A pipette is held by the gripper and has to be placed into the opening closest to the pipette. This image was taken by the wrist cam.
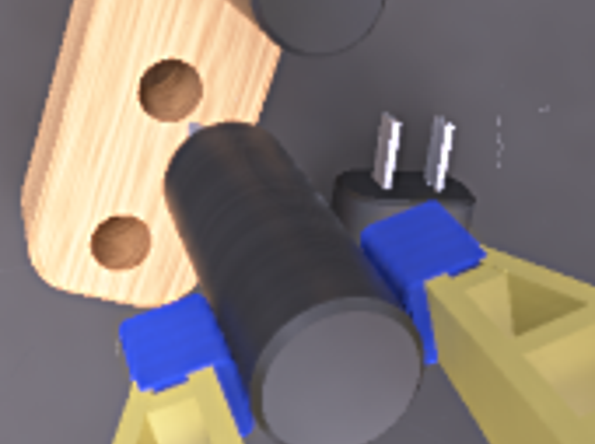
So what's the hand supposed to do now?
It's lined up and straight, so slide it straight in.
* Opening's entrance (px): (170, 90)
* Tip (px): (193, 128)
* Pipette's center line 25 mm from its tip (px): (230, 188)
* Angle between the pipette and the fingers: 1°
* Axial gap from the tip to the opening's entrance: 20 mm
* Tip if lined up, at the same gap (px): (194, 127)
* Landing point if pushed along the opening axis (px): (169, 91)
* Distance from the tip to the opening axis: 0 mm
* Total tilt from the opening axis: 0°
